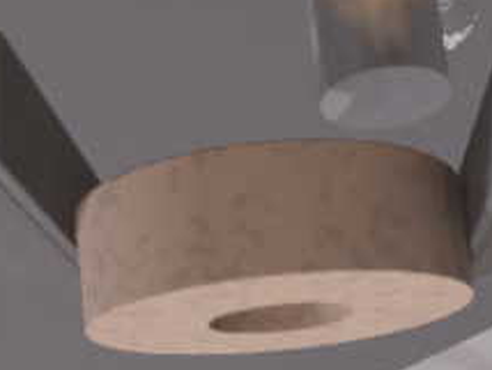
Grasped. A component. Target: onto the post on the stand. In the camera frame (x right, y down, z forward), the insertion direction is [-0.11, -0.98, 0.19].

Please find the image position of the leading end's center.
(269, 206)
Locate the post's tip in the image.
(386, 99)
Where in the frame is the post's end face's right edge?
(451, 91)
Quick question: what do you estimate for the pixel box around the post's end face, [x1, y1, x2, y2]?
[320, 66, 451, 129]
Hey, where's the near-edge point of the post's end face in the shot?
(385, 67)
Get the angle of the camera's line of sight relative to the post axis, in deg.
63.7 degrees
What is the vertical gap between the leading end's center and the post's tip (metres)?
0.014 m
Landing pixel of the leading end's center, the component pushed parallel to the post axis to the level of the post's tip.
(257, 93)
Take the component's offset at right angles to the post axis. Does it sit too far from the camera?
No.
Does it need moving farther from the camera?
Yes.
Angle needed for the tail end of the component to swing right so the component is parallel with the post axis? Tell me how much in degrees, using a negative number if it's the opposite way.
0.6
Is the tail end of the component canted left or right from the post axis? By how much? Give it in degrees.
Left, 0.6 degrees
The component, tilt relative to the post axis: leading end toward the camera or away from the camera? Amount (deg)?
Toward, 5.2 degrees
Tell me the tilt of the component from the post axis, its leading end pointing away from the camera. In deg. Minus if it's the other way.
-5.2
